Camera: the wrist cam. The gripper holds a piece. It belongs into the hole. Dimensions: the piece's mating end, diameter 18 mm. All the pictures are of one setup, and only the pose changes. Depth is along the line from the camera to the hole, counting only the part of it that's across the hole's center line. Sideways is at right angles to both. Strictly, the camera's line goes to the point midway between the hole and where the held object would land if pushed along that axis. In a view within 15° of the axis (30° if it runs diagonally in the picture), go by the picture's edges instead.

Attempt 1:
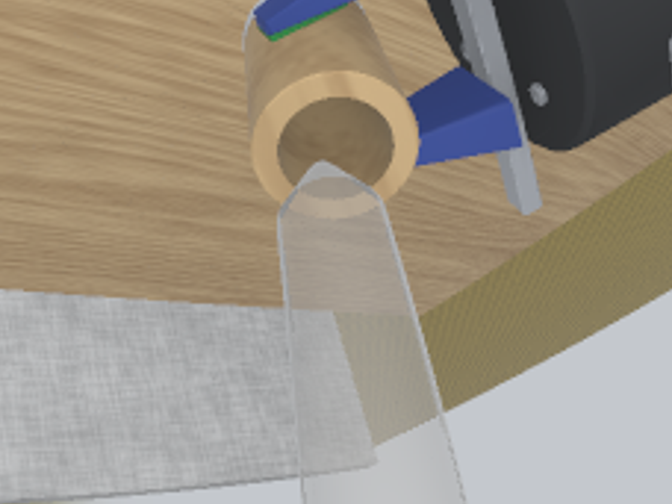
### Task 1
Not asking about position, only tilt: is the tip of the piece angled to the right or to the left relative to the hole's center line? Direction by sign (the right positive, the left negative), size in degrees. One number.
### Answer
0
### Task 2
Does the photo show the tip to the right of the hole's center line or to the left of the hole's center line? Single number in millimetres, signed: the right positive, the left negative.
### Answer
-3
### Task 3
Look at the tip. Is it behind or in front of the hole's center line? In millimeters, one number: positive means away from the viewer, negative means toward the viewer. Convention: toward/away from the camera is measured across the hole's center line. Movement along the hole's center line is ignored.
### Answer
2
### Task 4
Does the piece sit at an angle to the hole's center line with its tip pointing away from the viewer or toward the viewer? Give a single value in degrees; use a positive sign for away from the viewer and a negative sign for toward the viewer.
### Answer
0
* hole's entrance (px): (336, 150)
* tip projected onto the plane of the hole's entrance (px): (319, 161)

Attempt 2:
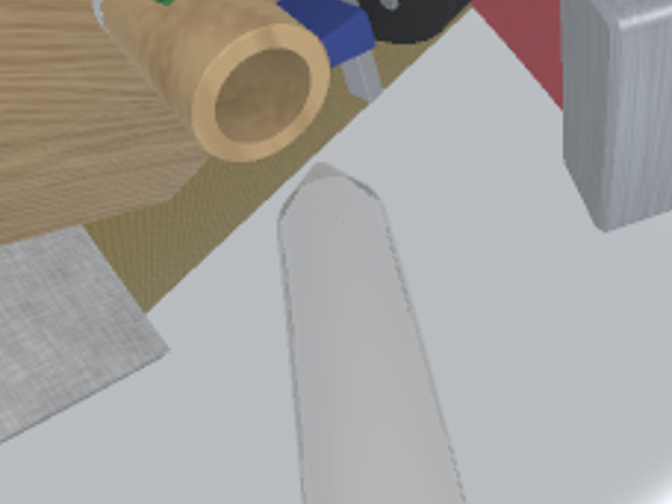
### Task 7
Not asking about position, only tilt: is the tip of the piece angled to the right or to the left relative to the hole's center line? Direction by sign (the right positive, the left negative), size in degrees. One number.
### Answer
16
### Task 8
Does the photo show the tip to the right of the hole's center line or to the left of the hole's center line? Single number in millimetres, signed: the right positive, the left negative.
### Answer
-2
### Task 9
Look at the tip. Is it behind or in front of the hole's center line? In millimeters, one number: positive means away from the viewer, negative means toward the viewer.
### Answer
3
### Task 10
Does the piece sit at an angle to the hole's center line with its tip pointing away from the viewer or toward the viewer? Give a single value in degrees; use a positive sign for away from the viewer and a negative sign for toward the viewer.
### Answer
24
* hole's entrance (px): (264, 97)
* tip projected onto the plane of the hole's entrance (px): (263, 112)

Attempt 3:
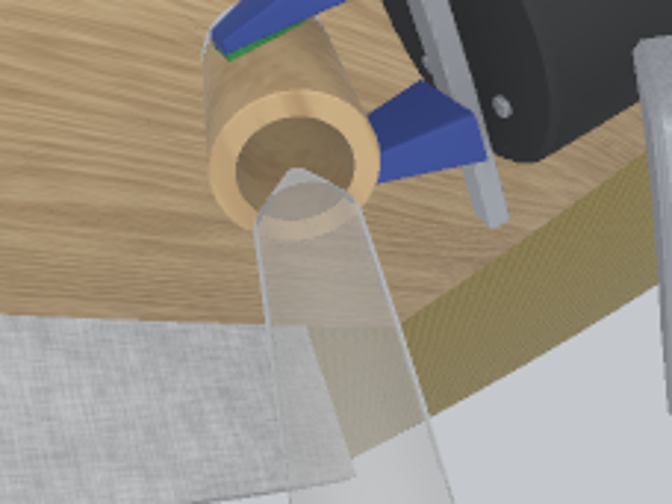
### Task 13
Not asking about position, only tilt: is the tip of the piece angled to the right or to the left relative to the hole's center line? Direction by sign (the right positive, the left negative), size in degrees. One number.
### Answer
0
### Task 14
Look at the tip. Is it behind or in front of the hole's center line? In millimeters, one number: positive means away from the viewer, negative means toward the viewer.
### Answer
1
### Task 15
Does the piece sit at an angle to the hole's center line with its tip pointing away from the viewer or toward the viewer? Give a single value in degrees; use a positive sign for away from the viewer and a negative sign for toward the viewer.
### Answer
0
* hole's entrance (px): (295, 170)
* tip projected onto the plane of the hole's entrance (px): (296, 177)

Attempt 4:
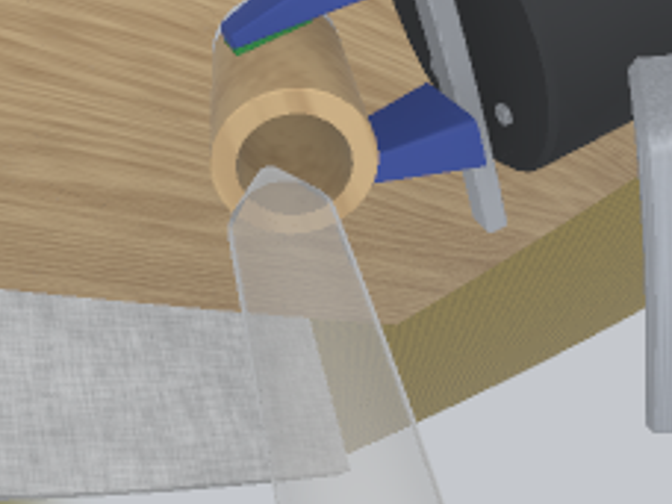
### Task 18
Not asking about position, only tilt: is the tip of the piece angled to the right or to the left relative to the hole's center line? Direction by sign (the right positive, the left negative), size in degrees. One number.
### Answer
-5
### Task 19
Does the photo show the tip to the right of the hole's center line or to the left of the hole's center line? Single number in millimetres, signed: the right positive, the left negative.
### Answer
-5
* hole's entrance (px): (294, 166)
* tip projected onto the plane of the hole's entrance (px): (267, 166)
